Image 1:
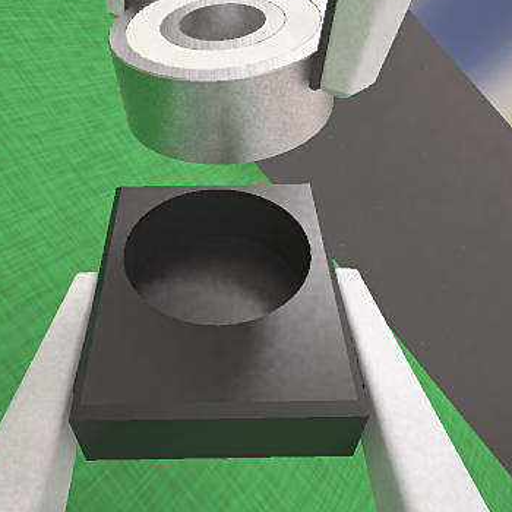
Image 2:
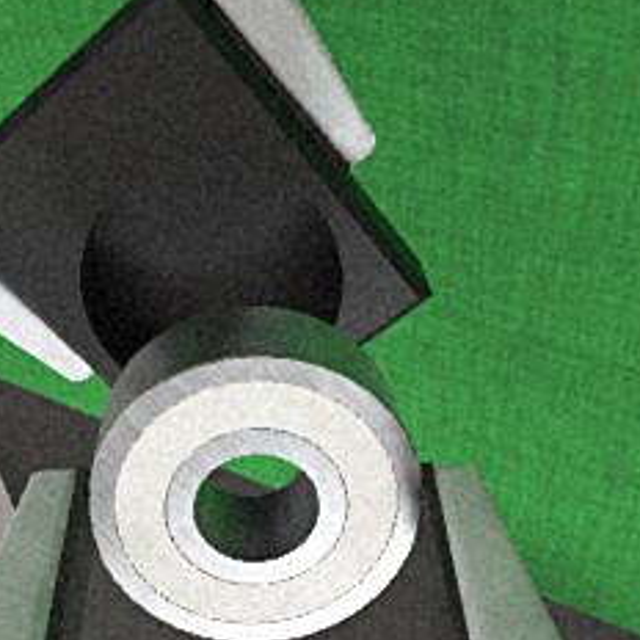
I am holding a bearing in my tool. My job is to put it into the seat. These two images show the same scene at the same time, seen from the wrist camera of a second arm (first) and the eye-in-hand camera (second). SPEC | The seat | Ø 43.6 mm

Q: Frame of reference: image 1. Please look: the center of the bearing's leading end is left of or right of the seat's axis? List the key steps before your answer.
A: Leading end at (228, 101), seat at (217, 248)
Gap along the axis ≈ 30.8 mm
Pushed straight in, it lands at (227, 210)
Its miss has a component of 10.5 px right
Scale that way ≈ 4.12 px/mm
Offset = 10.5 / 4.12 = 2.5 mm
So: Right
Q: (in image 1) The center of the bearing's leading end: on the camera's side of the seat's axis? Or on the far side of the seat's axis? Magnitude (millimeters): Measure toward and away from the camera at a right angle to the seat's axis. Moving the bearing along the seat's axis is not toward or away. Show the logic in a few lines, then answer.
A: Image 1: leading end at (228, 101), seat at (217, 248)
Image 2: leading end at (250, 447), seat at (211, 287)
Let g be the gap along the axis, d the offset away from image 1's camera, and s the offset to the right in image 1
s ≈ 2.5 mm
In image 1 it looks 31.0 mm out along the axis: 0.7 g + 0.72 d - 0.01 s = 31.0
In image 2 it looks 7.5 mm across the axis (right is positive): 0.7 d - 0.71 s = 7.5
Solving: g = 30.7 mm, d = 13.3 mm
So: Far side, 13.3 mm
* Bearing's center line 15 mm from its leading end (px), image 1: (222, 31)
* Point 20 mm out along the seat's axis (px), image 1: (216, 180)
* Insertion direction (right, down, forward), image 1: [0.01, 0.72, 0.70]
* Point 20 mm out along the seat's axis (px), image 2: (207, 340)
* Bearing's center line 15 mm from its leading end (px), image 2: (255, 501)
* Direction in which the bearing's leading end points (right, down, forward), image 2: [-0.04, -0.43, 0.90]
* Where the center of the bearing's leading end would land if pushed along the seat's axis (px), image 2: (250, 352)
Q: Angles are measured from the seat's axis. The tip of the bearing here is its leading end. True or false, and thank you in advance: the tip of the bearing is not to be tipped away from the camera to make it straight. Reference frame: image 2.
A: True
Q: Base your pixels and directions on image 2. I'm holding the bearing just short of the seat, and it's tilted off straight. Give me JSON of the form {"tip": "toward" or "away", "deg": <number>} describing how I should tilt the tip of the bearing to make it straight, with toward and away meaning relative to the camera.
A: {"tip": "toward", "deg": 4}
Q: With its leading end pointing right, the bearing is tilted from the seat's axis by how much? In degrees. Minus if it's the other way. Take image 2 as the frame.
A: -2
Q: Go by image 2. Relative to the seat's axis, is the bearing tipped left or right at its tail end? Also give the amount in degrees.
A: Right, 2 degrees
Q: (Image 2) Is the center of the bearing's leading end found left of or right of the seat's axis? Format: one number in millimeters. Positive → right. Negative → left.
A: 6.9
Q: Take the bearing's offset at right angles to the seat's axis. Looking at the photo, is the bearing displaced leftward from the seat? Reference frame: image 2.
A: No
